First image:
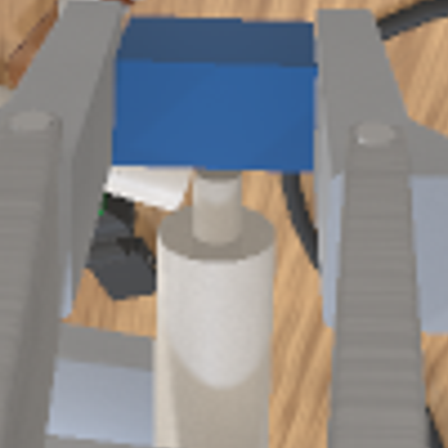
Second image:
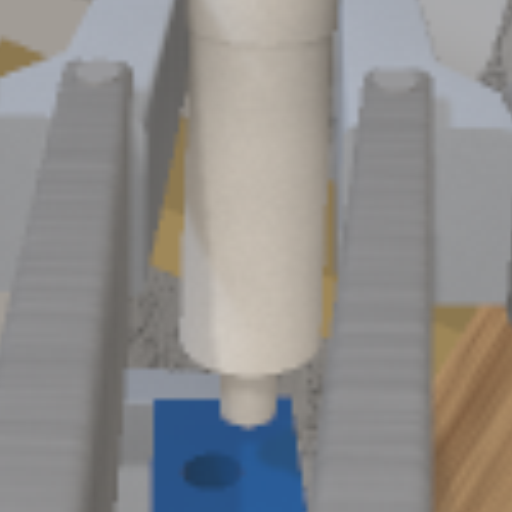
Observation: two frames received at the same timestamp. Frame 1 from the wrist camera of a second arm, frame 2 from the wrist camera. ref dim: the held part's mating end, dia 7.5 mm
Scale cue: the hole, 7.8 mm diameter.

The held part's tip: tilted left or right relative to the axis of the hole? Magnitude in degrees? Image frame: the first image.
0°
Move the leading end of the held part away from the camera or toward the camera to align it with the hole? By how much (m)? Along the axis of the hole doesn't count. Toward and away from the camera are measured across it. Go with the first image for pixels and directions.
Toward, 0.004 m
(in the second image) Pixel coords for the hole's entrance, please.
(212, 471)
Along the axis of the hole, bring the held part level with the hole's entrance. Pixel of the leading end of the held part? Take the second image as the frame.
(246, 455)
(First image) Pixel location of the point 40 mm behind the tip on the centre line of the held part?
(212, 402)
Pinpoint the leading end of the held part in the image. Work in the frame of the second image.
(247, 411)
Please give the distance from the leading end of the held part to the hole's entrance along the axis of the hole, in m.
0.006 m
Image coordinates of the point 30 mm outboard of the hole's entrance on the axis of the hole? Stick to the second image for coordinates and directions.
(220, 249)
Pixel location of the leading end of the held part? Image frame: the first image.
(218, 171)
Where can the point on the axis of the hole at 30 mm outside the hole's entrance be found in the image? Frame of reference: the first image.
(191, 326)
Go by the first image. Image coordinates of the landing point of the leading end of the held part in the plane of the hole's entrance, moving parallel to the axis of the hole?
(219, 133)
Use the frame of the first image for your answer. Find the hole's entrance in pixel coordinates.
(196, 145)
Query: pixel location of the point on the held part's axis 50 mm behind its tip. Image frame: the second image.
(261, 41)
